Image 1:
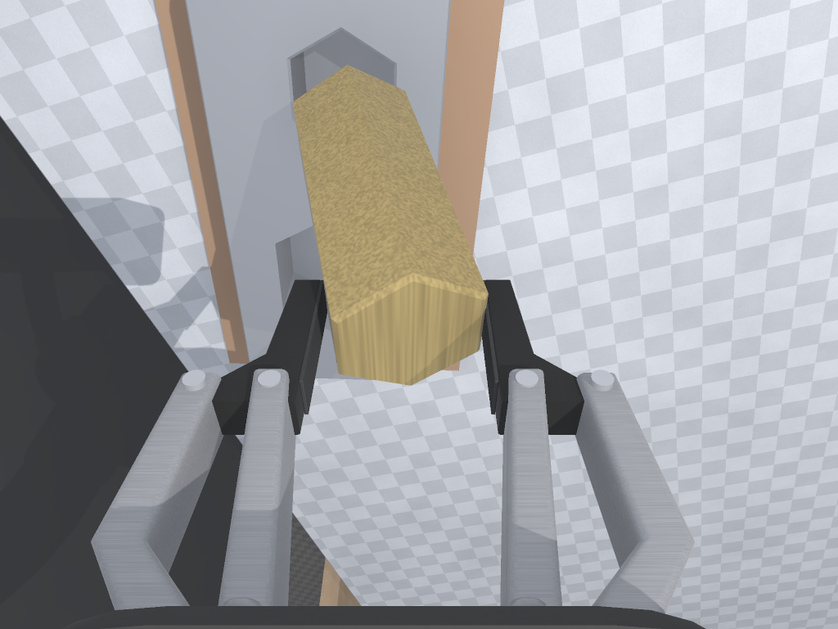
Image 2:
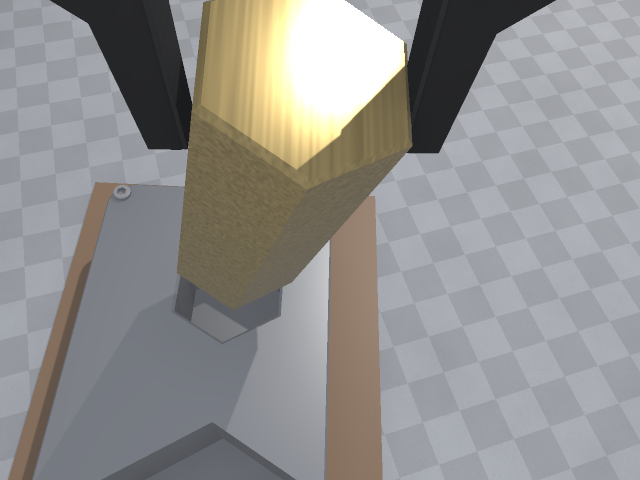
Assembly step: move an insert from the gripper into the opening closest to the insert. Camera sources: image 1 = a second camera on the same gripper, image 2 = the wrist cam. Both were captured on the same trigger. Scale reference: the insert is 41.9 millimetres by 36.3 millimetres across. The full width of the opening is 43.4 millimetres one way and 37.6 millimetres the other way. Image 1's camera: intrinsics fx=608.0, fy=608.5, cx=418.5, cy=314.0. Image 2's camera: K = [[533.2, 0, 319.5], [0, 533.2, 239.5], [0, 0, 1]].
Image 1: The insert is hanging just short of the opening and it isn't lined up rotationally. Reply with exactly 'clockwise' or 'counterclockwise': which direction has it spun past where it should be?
counterclockwise

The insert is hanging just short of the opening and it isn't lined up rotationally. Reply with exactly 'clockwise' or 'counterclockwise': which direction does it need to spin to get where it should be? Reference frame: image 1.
clockwise

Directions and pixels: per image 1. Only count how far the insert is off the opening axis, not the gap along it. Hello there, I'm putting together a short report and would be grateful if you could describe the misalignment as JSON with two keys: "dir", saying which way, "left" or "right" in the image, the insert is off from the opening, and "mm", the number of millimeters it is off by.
{"dir": "right", "mm": 5.3}

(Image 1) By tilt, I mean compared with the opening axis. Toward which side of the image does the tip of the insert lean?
Left

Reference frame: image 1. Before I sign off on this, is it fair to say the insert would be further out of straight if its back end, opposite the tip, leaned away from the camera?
Yes
